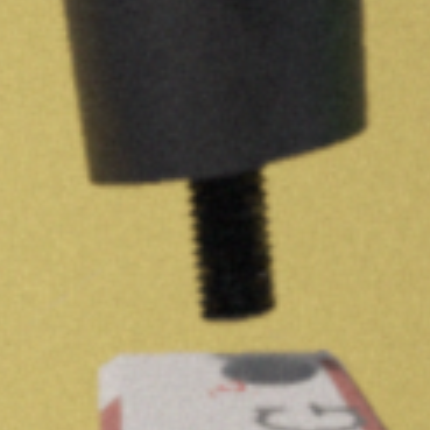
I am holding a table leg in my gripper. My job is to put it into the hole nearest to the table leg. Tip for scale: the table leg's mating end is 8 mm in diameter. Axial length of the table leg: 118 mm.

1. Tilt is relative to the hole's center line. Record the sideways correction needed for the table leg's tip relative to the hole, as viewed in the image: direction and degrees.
Left, 8.5°
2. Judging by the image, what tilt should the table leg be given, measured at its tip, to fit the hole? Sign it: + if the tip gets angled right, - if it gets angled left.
-8.5°
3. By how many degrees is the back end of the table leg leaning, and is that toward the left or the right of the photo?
8.5°, toward the left.
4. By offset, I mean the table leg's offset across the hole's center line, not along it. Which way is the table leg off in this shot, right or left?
It's off to the left.
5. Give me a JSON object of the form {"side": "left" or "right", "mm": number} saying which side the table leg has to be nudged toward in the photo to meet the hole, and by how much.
{"side": "right", "mm": 3}
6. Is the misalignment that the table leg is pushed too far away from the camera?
Yes
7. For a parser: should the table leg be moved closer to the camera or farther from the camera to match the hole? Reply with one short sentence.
It should be moved closer to the camera.
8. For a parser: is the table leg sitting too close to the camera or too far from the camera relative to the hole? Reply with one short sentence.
It is too far from the camera.
